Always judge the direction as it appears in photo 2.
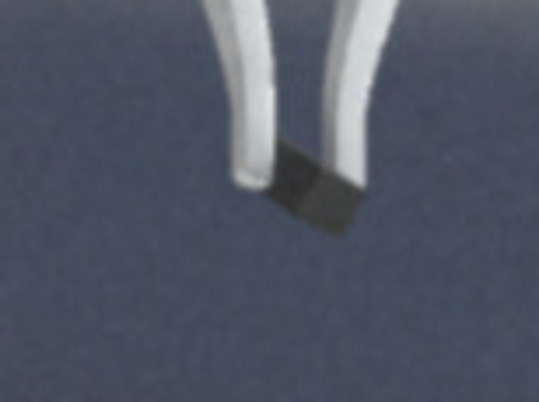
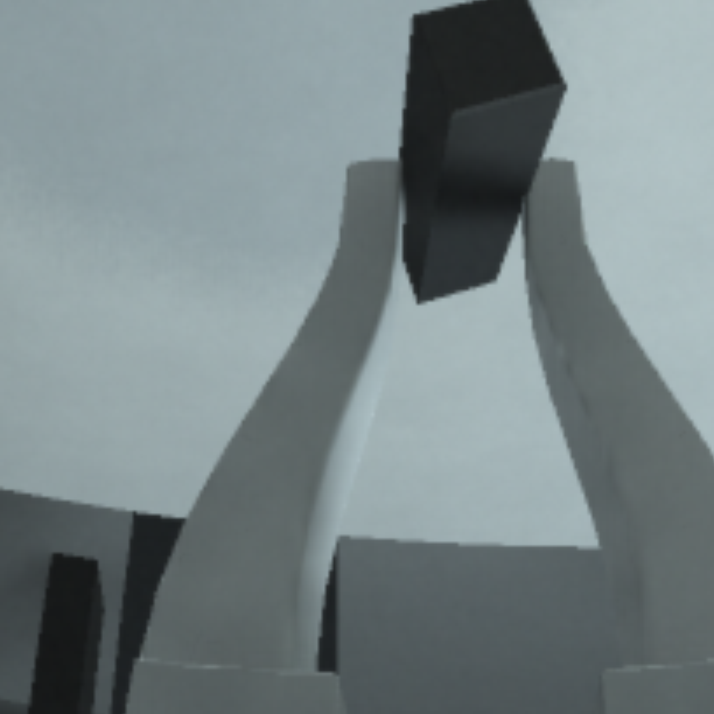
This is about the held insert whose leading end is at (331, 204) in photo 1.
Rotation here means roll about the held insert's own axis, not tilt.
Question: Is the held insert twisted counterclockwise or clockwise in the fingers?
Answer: counterclockwise

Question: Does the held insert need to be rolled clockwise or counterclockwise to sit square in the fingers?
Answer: clockwise
